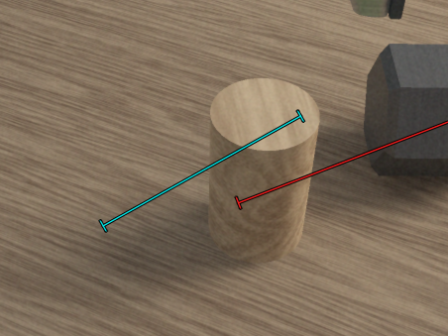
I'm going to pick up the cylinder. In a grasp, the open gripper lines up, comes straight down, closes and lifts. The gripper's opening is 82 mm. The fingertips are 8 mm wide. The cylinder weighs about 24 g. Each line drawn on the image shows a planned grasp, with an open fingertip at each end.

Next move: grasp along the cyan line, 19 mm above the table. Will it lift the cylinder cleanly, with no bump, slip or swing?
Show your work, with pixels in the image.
Open fingertips: (103, 225) and (300, 116)
Way in: clear.
The fingers overlap it by 31 mm from their tips.
They meet a corner or a slope.
That's too steep for friction to hold.
Answer: No.
